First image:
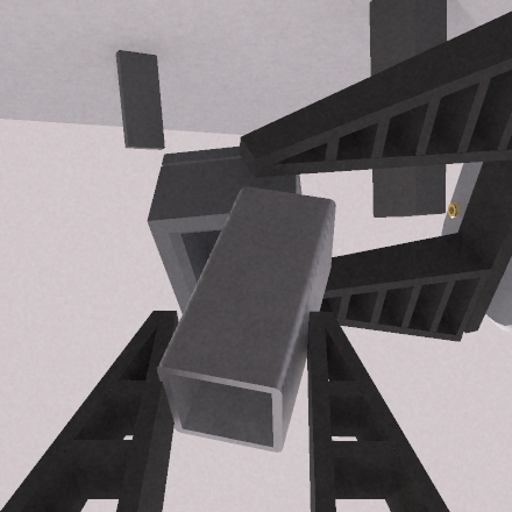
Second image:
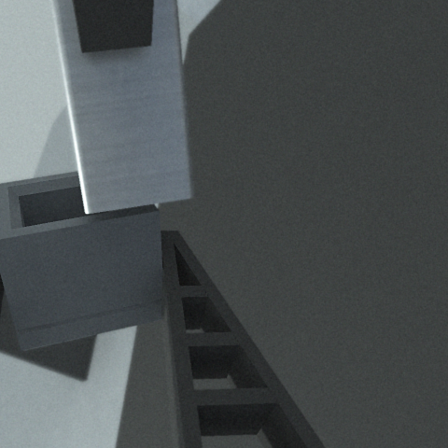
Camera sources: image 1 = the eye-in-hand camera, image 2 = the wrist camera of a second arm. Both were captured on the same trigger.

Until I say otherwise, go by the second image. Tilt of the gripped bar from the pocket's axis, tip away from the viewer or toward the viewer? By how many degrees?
12.8 deg toward
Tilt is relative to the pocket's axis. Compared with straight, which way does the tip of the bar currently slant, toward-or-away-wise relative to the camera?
Toward the camera
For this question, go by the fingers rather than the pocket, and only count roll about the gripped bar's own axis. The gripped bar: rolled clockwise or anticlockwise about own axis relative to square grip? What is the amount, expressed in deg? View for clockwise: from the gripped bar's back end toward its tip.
0.2 deg anticlockwise
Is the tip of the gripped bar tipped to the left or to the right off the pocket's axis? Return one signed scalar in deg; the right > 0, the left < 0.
+1.7
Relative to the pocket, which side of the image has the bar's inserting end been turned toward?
Right
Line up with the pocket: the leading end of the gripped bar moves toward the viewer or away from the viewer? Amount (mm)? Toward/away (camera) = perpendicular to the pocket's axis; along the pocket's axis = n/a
11.9 mm away
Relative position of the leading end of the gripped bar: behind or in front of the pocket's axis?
In front
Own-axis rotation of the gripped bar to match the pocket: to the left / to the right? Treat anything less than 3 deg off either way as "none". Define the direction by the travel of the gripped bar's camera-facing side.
Right
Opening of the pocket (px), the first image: [235, 270]
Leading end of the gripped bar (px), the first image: [287, 231]
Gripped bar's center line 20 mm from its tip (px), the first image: [264, 297]
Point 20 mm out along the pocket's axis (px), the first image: [229, 334]
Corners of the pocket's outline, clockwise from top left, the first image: [179, 239], [273, 230], [285, 298], [201, 305]
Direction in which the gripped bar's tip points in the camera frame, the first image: [0.22, -0.77, 0.61]
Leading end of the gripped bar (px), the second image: [134, 197]
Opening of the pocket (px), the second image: [67, 196]
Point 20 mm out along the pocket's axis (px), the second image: [51, 101]
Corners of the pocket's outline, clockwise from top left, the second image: [16, 188], [104, 174], [124, 205], [21, 223]
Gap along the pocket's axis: 2.6 mm
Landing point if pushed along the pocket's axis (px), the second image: [135, 209]
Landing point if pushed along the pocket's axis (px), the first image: [287, 224]
